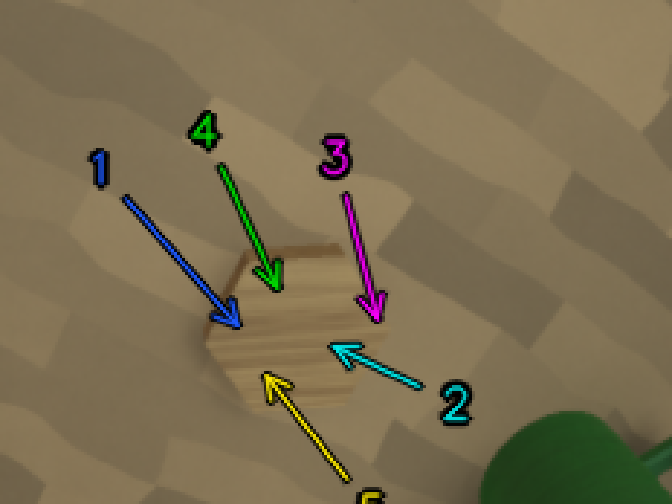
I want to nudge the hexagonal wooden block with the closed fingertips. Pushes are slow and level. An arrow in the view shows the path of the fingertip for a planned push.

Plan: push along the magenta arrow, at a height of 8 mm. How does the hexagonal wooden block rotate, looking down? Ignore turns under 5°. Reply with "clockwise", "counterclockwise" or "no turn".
clockwise
